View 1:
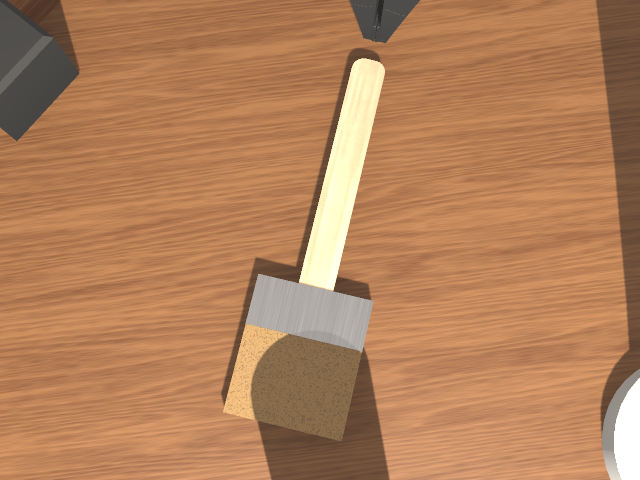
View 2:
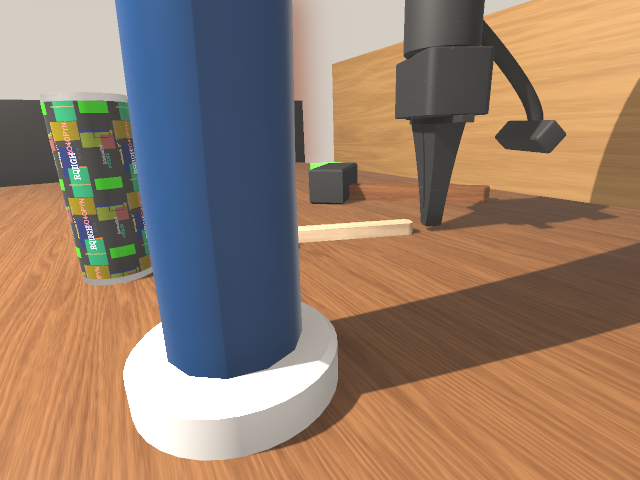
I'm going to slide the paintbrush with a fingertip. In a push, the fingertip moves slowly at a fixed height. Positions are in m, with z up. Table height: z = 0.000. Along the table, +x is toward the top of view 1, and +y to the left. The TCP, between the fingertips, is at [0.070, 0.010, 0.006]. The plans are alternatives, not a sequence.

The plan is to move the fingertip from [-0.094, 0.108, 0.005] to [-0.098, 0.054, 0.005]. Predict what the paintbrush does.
It slides, and turns counterclockwise by about 15° (seen from above).

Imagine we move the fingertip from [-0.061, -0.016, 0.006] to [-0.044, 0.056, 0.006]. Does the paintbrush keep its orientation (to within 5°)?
No

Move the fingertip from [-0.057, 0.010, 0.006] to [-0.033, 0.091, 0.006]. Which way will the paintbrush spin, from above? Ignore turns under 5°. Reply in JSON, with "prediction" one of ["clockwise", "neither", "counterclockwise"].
{"prediction": "counterclockwise"}

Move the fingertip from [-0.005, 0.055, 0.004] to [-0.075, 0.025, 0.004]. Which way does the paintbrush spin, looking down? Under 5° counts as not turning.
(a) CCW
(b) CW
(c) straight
b

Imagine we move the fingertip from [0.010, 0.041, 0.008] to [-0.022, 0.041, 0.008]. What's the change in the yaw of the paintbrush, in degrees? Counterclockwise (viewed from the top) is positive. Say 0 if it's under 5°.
0

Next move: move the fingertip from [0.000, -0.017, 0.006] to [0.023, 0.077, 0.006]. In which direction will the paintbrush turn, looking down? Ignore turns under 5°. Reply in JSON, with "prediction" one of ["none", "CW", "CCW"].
{"prediction": "CCW"}

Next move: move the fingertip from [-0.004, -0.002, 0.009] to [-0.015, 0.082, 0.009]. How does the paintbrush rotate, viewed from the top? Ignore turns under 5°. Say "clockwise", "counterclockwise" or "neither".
counterclockwise
